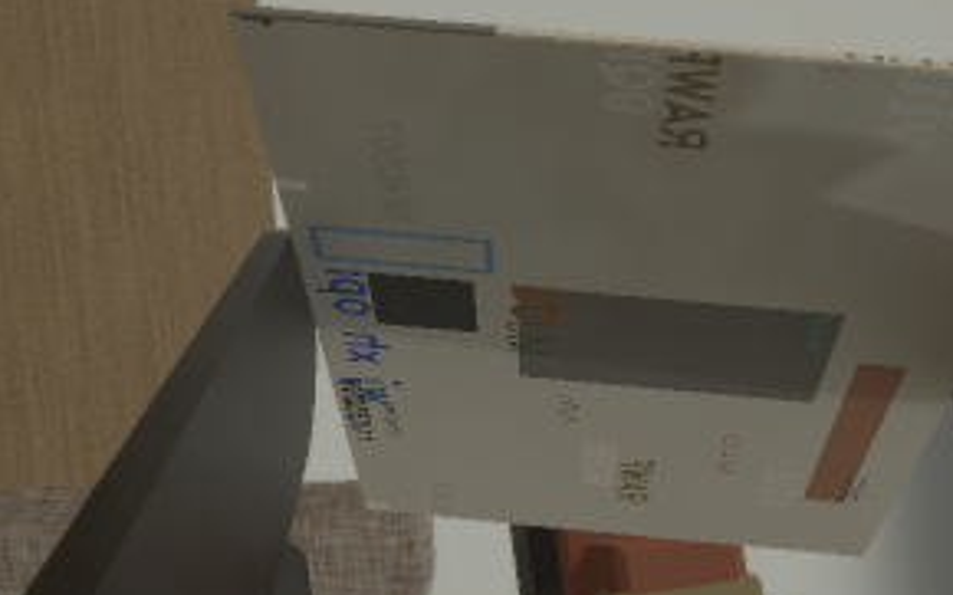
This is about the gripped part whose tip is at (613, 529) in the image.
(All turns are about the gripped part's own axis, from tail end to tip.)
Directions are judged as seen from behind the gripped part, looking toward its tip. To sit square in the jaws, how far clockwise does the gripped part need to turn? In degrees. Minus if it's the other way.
-6
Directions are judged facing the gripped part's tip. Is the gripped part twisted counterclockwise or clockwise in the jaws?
counterclockwise
